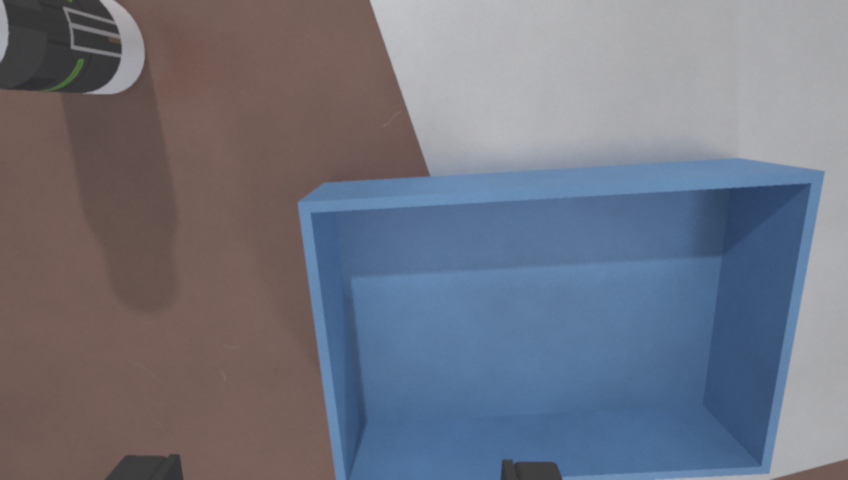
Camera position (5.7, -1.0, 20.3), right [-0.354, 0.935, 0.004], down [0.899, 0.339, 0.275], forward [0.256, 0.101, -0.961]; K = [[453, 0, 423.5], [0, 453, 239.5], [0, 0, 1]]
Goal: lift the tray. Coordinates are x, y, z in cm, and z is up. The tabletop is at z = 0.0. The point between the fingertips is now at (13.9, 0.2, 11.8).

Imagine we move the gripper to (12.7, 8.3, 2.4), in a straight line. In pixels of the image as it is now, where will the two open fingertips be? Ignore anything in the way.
(481, 340) and (644, 343)

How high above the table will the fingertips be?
2.4 cm

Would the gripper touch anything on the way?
No

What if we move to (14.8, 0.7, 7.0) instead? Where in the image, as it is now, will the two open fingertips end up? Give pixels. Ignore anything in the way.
(267, 388) and (481, 392)
